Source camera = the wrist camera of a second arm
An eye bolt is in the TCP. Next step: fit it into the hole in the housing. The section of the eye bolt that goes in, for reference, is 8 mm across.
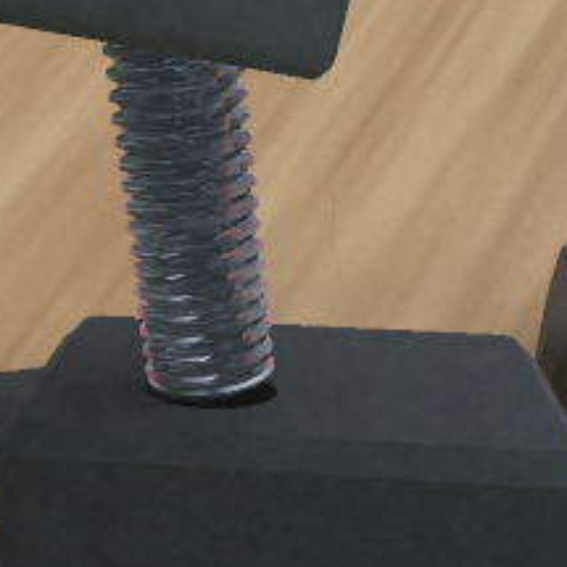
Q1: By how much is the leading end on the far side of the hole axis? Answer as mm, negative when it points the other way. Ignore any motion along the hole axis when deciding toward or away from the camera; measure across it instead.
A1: 0
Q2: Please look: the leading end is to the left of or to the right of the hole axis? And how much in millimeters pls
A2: 0 mm
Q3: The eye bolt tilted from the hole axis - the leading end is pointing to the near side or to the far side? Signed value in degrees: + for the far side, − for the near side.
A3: 7.0
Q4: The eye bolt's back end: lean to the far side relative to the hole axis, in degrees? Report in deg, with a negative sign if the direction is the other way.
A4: -7.0
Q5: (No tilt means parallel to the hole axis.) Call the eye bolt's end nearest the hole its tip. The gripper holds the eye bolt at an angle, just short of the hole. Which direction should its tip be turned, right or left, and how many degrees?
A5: Left, 8.3 degrees
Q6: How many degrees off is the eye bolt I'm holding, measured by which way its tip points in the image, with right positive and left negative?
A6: 8.3°
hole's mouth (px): x=210, y=389
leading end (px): x=211, y=376
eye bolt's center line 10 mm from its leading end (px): x=192, y=218
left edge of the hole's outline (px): x=143, y=386
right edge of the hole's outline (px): x=277, y=391
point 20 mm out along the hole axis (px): x=222, y=52
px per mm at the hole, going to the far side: 4.6
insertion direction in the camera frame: [-0.02, 0.95, 0.31]
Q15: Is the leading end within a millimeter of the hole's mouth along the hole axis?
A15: yes
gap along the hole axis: 1 mm
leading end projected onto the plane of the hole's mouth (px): x=210, y=389
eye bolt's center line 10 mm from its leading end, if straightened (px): x=217, y=213
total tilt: 10.8°
